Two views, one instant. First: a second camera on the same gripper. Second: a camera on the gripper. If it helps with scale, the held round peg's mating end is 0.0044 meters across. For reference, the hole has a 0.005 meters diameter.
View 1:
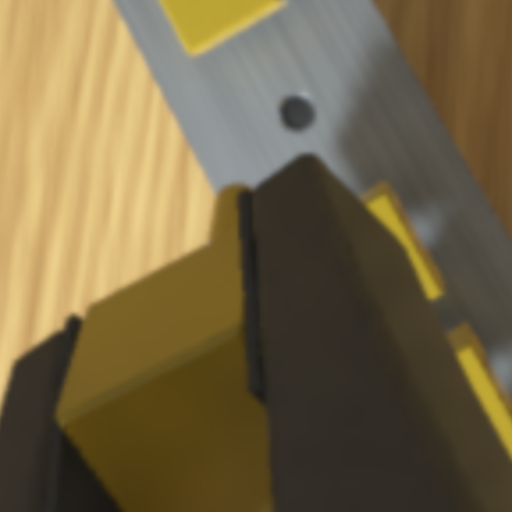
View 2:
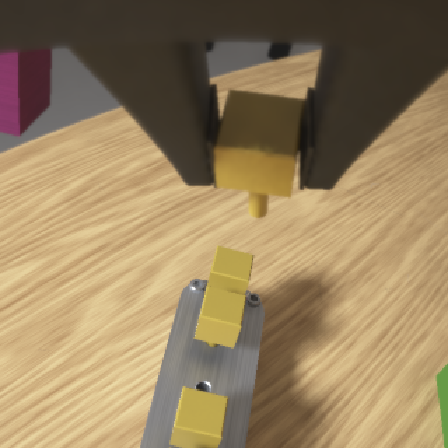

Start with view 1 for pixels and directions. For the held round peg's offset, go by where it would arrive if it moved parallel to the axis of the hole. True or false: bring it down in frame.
False
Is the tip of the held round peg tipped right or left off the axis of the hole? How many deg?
Left, 2 degrees
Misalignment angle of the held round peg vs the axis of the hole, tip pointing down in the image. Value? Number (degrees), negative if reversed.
-23
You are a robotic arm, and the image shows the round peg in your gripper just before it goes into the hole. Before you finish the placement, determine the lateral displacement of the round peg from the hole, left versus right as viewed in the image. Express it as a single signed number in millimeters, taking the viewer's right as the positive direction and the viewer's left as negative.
+1 mm
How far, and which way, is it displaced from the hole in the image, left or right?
1 mm right
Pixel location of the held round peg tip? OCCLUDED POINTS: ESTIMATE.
[238, 206]
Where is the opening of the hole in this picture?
[296, 112]
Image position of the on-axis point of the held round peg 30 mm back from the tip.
[206, 437]
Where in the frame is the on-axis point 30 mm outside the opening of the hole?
[279, 124]
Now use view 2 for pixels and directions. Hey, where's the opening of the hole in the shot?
[203, 387]
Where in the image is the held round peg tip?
[258, 209]
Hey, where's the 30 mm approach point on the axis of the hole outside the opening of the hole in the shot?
[218, 339]
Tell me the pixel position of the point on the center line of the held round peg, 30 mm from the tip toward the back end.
[260, 128]
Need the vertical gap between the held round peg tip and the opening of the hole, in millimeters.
86 mm
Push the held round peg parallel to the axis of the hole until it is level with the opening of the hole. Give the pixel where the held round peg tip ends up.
[198, 395]
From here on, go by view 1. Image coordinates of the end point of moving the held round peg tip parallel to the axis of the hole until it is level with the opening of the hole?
[303, 138]
